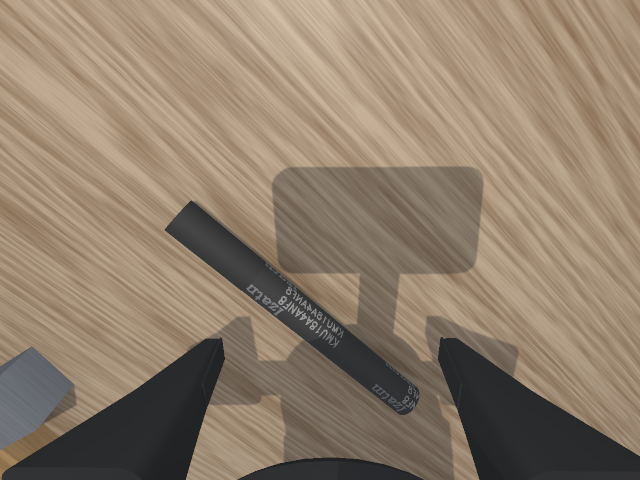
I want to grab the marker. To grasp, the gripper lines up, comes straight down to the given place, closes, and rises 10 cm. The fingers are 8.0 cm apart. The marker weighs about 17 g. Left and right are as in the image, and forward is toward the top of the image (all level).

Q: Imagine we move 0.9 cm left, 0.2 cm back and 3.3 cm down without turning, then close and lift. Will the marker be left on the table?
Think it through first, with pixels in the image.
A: Open fingertips: (222, 304) and (399, 303)
Their height above the table: 0.6 cm
Way in: clear.
The fingers overlap it by 1.0 cm from their tips.
Width at the pads: 3.0 cm
Once gripped, the pads press on it head-on.
Weight: about 17 g
Center of mass: (303, 316), 0.8 cm horizontally from the middle of where it's gripped
The pads can hold that.
Answer: No

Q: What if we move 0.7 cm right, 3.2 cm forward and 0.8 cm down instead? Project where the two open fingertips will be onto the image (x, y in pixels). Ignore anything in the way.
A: (240, 262) and (463, 261)
